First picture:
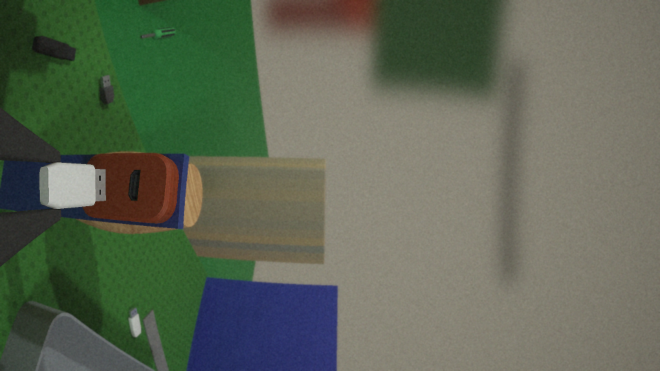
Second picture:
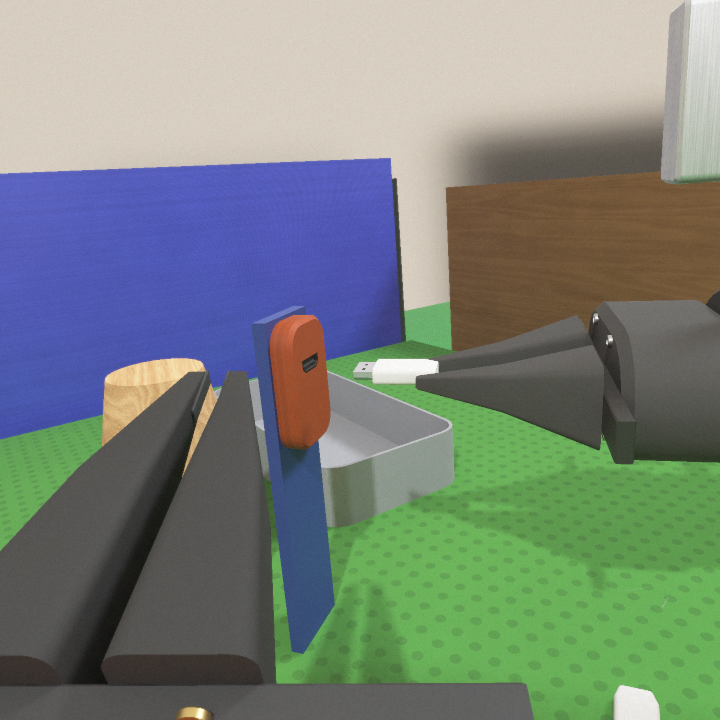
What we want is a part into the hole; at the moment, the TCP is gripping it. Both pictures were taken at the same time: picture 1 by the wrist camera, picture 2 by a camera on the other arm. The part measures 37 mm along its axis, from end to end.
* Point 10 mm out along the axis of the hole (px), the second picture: (330,363)
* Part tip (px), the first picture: (102,185)
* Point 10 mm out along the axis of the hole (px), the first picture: (123,181)
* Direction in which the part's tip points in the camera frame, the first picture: [0.02, -0.01, 1.00]
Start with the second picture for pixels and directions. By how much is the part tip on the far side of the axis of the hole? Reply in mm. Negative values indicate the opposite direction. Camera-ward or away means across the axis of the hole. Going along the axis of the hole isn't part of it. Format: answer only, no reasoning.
4.6
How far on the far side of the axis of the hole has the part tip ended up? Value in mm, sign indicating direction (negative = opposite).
4.6
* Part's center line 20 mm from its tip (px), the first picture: (73,185)
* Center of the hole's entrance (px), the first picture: (134,185)
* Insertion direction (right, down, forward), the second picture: [-0.93, -0.03, 0.37]
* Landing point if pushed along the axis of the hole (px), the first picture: (126,191)
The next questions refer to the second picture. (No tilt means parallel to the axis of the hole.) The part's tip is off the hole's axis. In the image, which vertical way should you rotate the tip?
Up
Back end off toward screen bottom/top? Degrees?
Toward screen top, 2.1°
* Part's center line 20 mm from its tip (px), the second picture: (399,371)
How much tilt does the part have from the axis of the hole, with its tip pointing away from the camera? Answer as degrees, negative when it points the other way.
-9.3
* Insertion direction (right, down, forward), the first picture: [0.00, 0.16, 0.99]
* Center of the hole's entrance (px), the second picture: (310,363)
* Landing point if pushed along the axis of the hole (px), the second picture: (314,369)
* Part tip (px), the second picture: (356,371)
